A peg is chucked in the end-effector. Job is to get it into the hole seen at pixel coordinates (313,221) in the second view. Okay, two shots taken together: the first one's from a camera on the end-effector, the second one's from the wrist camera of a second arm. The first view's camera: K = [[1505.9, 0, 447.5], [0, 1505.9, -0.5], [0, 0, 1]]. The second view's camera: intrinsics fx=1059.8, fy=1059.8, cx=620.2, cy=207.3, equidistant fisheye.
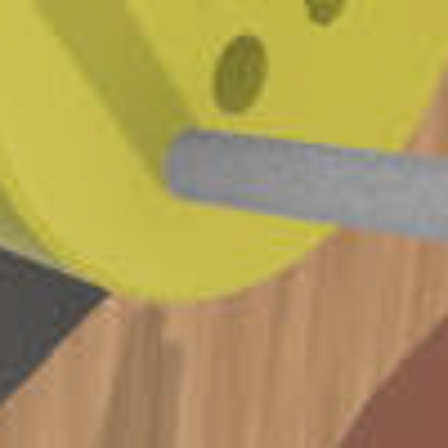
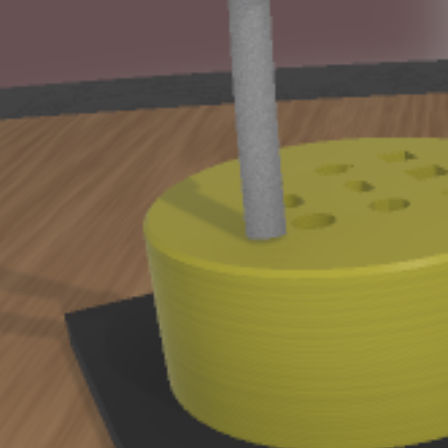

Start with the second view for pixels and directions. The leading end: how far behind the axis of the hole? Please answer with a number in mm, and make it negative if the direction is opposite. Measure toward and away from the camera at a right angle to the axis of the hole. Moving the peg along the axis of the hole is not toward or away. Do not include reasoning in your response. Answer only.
-9.1
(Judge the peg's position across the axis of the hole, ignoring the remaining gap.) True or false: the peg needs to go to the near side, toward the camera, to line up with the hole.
False
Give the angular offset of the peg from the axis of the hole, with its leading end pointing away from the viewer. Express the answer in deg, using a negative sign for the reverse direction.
-9
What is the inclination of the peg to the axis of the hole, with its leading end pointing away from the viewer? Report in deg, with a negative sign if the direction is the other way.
-9
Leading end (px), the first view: [190, 164]
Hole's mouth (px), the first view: [240, 74]
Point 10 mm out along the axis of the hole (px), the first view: [294, 90]
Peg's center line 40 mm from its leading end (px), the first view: [425, 198]
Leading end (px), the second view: [266, 234]
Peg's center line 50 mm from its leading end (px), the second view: [250, 34]
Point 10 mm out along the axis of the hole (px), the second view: [310, 184]
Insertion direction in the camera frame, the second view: [0.00, 0.95, 0.33]
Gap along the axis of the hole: 0.9 mm
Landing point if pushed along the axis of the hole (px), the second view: [267, 238]
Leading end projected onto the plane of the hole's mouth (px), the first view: [185, 162]
